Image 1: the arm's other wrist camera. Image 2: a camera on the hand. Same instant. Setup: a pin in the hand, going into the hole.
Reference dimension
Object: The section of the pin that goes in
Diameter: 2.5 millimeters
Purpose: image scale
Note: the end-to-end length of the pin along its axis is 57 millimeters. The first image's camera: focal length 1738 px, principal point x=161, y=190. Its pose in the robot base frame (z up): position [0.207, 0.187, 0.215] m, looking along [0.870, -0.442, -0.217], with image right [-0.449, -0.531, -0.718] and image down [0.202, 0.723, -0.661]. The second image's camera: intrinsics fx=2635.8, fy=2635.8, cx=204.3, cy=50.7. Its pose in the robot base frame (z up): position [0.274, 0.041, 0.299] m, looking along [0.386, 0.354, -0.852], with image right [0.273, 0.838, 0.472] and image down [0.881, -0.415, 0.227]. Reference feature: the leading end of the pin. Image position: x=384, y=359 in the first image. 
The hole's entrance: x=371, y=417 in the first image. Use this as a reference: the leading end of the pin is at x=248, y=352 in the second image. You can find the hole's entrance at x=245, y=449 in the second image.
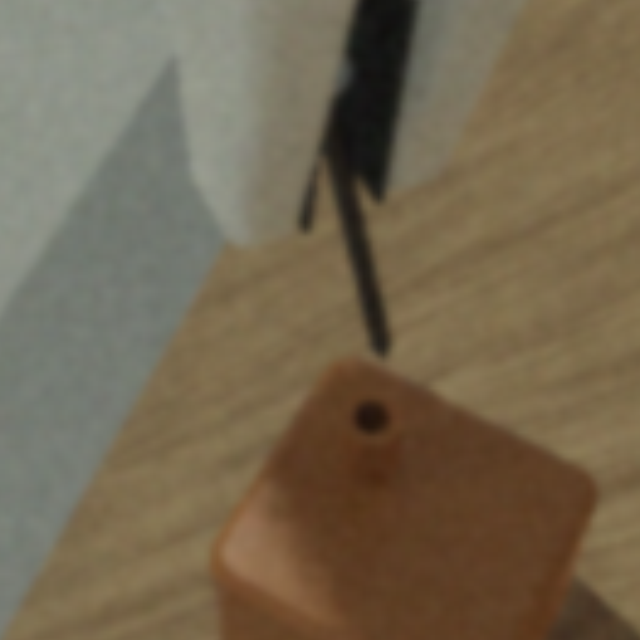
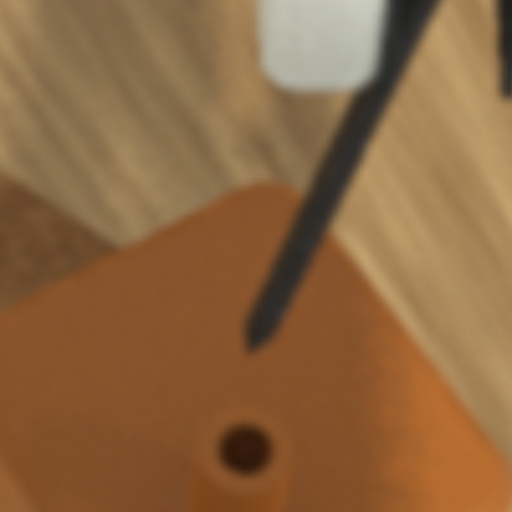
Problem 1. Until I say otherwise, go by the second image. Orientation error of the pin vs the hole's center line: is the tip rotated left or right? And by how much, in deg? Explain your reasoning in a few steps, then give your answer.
Tip at x=248, y=352
30 mm back along its center line: x=353, y=135
If it were straight, that would be at x=284, y=125
The difference has a component of 69.9 px right
At about 15.82 px/mm, that's 69.9 / 15.82 = 4.4 mm
Its tail end leans asin(4.4 / 30) = 8° that way, so its tip points left
Answer: Left, 8 degrees
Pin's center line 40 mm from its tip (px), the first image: x=342, y=175
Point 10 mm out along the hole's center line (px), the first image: x=374, y=377
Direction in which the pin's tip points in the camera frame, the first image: [0.21, 0.50, 0.84]
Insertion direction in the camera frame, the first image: [0.07, 0.56, 0.83]
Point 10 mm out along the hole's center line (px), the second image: x=255, y=388
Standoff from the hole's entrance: 14.6 mm
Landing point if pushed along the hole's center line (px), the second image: x=234, y=442
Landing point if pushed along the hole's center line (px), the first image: x=379, y=417
